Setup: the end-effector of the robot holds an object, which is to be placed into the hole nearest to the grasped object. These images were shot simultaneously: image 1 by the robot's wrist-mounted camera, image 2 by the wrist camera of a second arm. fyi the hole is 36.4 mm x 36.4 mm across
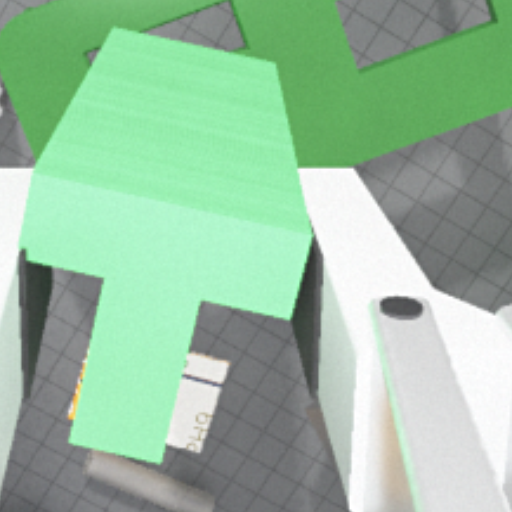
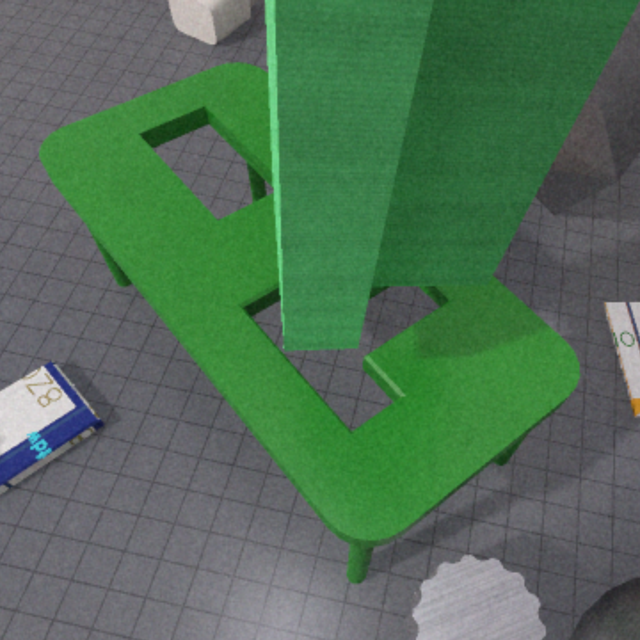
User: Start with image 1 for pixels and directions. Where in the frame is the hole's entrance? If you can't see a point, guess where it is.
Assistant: (183, 98)
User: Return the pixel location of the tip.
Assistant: (176, 123)
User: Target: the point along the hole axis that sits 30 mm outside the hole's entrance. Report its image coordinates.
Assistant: (191, 128)
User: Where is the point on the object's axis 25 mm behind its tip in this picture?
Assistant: (170, 157)
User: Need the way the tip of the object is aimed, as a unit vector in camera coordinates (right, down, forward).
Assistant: [0.06, -0.23, 0.97]
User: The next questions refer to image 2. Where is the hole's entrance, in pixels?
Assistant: (365, 319)
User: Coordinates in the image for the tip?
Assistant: (382, 256)
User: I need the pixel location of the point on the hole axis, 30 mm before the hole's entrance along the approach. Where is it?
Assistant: (375, 205)
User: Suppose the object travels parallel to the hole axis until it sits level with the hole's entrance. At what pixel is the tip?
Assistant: (374, 329)
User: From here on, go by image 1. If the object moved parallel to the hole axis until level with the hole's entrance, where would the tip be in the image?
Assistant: (172, 102)
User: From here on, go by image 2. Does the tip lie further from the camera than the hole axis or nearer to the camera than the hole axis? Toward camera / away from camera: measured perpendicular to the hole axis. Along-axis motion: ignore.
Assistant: Nearer
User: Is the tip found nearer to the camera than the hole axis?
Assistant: Yes
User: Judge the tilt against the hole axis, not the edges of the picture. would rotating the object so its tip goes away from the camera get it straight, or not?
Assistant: no
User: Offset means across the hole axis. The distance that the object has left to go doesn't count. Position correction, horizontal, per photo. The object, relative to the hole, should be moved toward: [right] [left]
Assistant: Left
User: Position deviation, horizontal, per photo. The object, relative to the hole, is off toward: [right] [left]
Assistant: Right
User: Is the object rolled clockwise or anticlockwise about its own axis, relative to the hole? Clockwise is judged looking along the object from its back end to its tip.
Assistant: Clockwise
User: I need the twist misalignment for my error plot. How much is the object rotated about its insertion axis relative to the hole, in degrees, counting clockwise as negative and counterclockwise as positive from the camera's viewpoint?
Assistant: -32.4°
